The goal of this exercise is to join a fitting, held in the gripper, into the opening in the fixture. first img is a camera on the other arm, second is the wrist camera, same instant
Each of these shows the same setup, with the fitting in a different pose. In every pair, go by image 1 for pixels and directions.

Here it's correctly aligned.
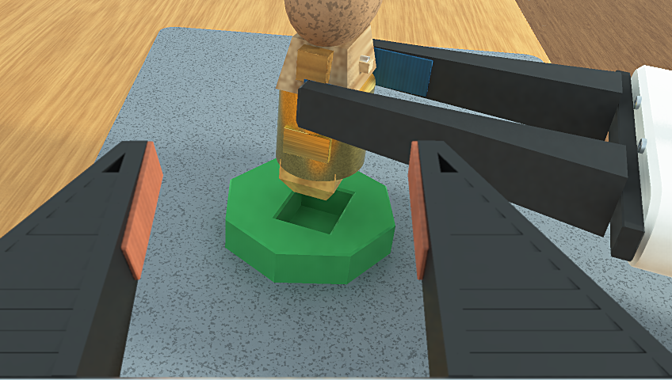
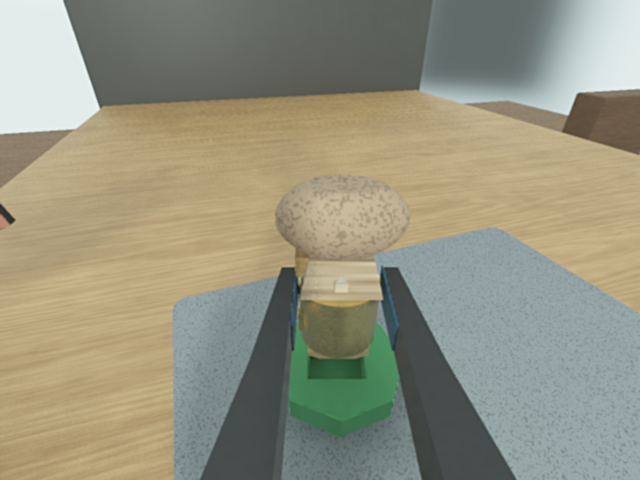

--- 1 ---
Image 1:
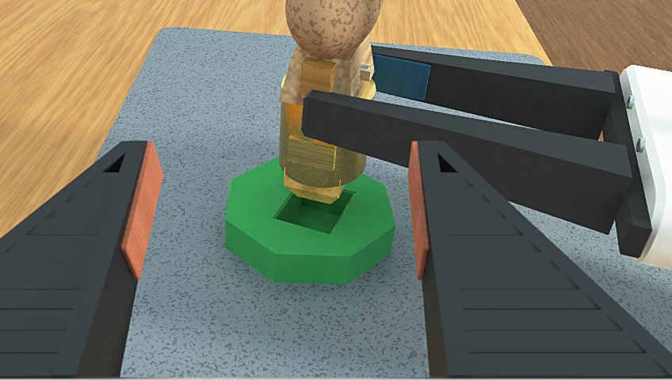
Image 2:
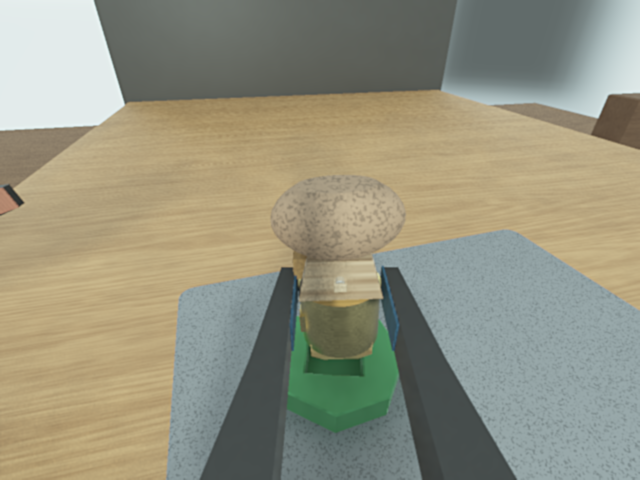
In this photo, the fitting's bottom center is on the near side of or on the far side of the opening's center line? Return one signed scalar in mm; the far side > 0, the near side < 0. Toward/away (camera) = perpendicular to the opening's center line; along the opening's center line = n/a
3

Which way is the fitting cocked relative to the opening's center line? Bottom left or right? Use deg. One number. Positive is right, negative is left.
1

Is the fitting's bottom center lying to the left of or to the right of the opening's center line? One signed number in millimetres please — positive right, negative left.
1

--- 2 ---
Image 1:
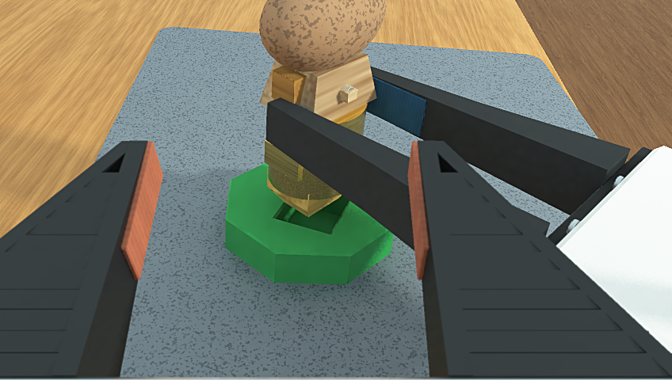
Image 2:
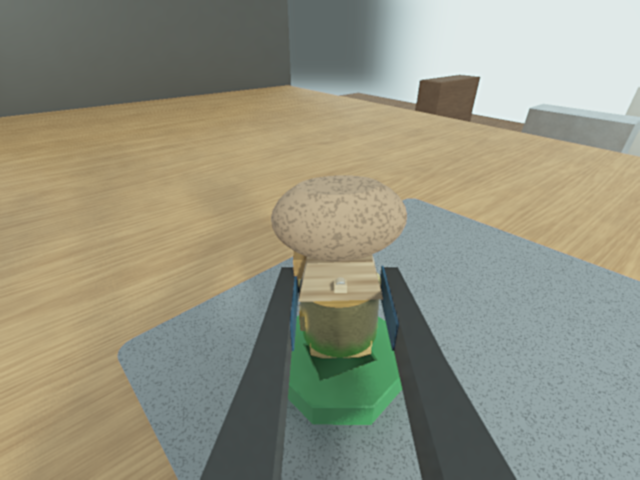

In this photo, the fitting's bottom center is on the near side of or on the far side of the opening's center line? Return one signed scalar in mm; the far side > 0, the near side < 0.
2

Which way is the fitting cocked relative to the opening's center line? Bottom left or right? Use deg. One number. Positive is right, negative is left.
1

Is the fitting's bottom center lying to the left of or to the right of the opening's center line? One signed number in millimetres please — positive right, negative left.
-2

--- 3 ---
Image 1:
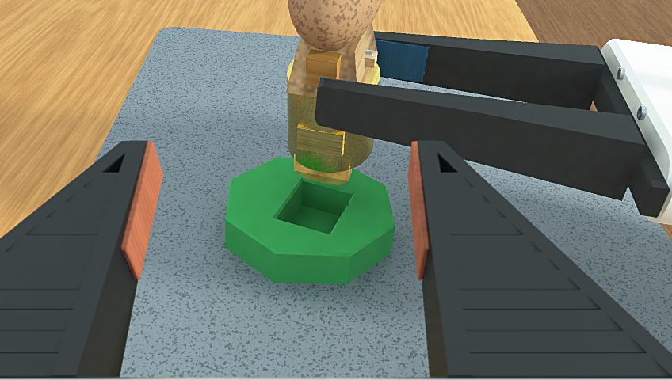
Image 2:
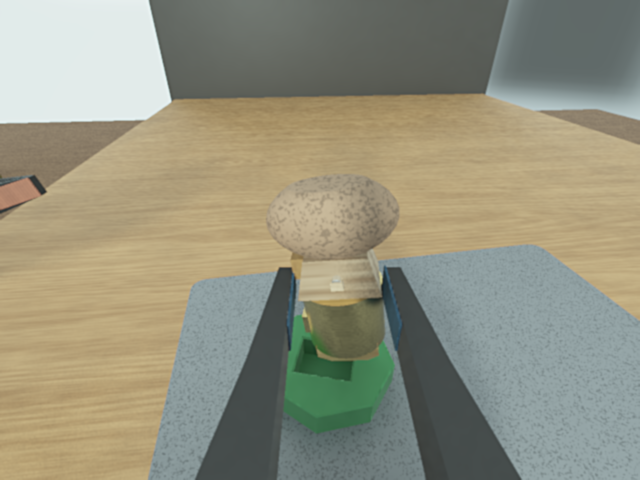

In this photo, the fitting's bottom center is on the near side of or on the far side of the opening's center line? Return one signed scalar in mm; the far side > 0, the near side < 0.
13

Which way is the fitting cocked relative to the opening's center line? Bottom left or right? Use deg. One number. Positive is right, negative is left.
3

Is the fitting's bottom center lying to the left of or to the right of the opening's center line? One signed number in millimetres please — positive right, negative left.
4
